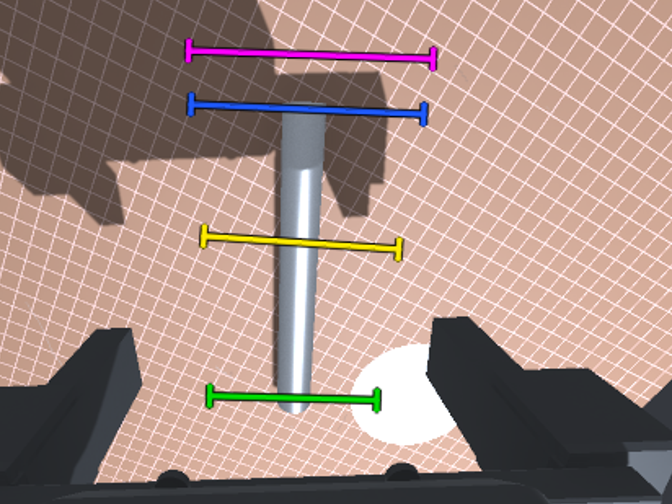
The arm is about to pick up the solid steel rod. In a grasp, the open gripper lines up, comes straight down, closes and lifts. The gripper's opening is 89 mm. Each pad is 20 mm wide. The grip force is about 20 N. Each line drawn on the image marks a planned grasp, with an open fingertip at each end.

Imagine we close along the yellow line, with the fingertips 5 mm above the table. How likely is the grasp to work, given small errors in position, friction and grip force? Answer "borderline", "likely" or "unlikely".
likely
